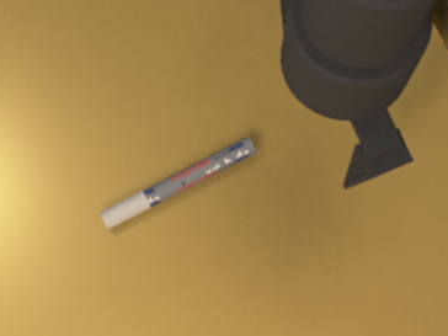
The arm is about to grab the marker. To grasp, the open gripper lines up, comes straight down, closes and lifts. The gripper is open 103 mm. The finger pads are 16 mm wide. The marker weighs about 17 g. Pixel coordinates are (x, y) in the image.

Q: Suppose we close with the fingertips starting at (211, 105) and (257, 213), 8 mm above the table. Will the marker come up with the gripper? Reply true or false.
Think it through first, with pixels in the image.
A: Way in: clear.
The fingers overlap it by 8 mm from their tips.
Width at the pads: 16 mm
Once gripped, the pads press on it head-on.
Weight: about 17 g
Center of mass: (177, 182), 53 mm horizontally from the middle of where it's gripped
The pads can hold that.
Answer: true
